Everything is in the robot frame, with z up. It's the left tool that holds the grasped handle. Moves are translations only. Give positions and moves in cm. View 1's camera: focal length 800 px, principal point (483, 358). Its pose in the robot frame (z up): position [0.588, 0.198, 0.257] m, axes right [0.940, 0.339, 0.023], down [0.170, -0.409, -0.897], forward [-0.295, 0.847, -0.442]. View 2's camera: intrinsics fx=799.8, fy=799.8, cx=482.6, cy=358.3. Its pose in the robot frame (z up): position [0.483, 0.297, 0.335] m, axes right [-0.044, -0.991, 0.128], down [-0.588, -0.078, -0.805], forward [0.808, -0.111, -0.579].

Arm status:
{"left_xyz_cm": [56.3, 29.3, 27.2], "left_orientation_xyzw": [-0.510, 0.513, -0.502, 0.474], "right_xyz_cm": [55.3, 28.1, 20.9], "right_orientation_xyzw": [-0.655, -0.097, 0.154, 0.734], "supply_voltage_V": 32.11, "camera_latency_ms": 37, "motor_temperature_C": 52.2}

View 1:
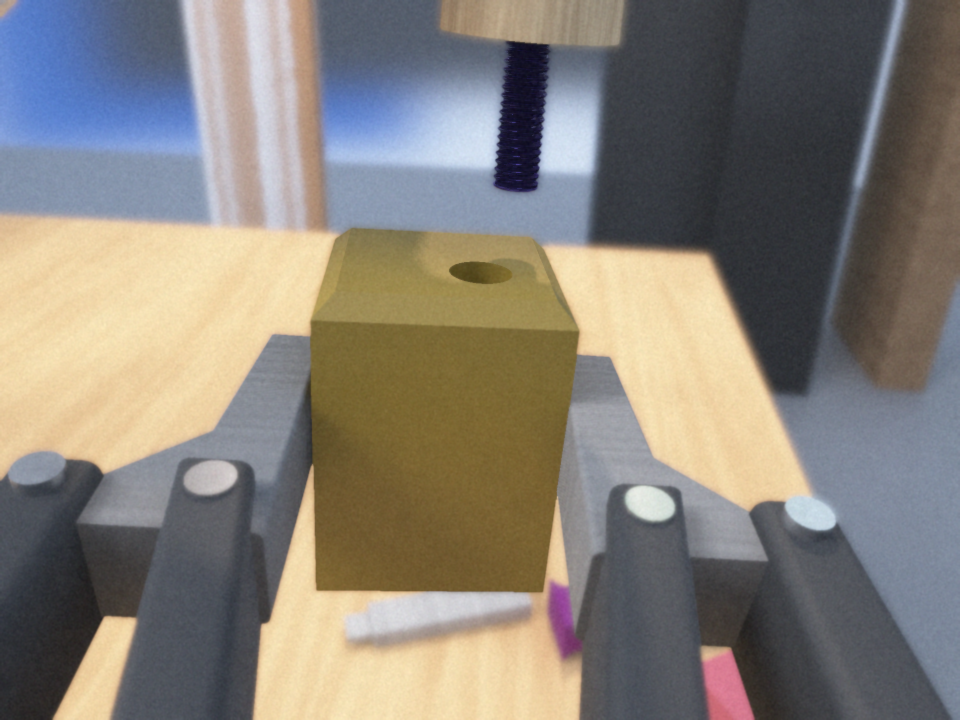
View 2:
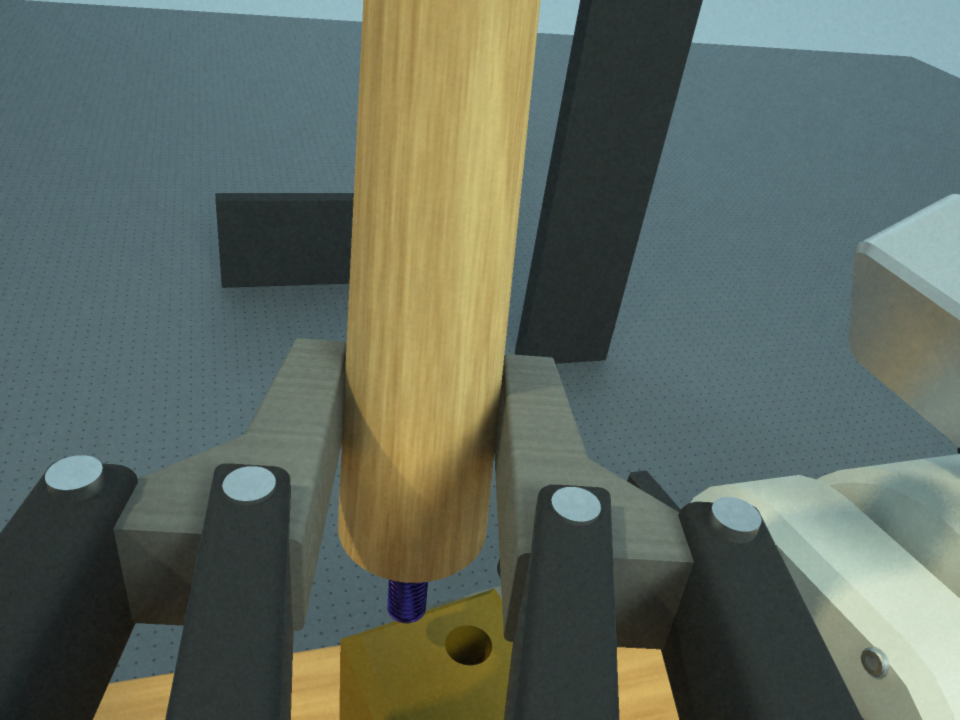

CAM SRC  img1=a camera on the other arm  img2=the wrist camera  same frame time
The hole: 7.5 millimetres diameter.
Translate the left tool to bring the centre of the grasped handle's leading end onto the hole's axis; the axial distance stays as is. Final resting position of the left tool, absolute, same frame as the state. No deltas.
[56.3, 28.3, 27.2]
